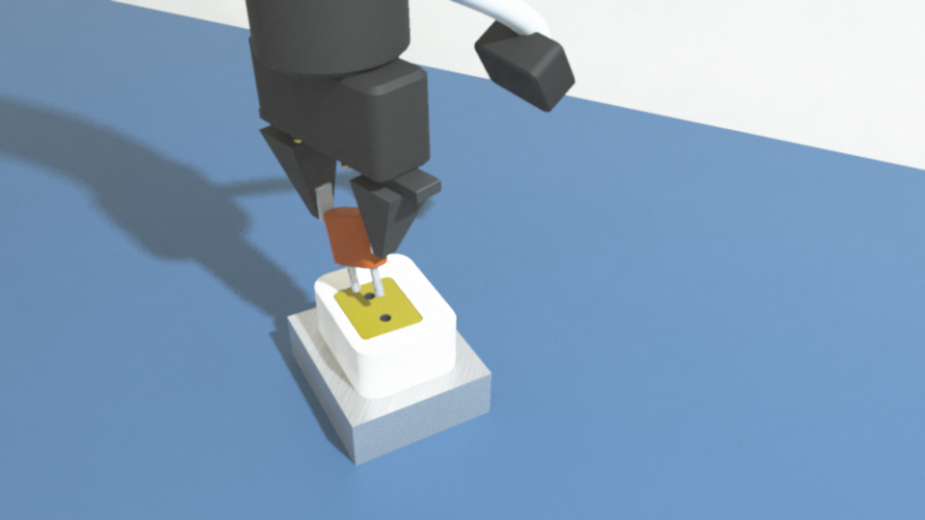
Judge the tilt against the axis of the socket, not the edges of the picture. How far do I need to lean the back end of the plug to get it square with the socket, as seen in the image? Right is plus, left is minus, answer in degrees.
9°
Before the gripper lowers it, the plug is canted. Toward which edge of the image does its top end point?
Left
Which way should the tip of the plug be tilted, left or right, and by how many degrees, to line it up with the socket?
Left, 9 degrees
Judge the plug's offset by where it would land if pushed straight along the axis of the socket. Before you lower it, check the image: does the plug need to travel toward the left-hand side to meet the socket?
No
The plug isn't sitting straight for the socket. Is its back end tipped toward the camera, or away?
Away
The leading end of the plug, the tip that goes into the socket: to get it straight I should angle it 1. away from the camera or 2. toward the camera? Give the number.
1
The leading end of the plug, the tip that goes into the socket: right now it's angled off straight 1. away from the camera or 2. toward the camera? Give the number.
2
